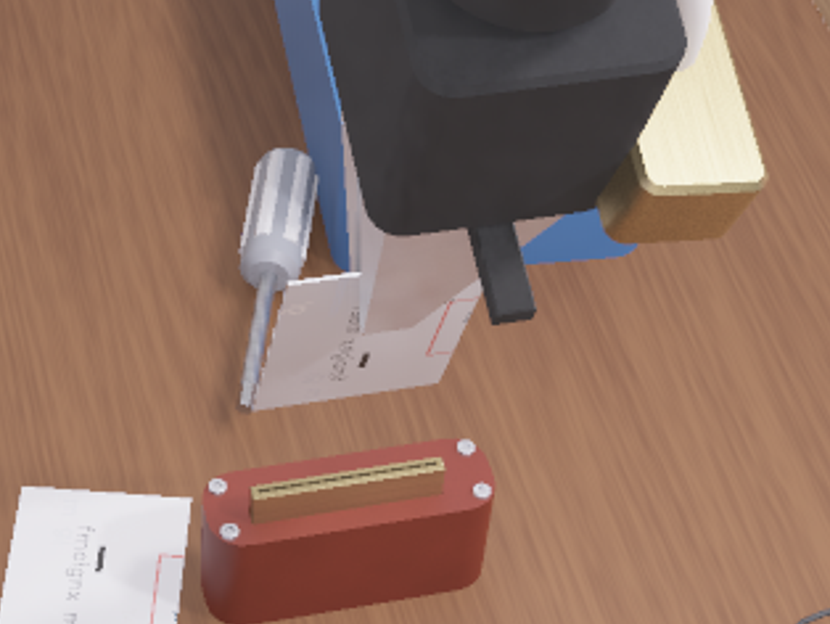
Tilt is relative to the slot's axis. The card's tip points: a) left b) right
a
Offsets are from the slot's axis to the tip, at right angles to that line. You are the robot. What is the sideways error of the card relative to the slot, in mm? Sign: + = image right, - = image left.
-2.8 mm
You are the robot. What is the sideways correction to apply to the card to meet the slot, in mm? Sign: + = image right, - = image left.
+2.8 mm
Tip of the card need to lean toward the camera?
Yes
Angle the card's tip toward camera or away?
toward
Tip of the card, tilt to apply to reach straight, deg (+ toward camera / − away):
19.4°
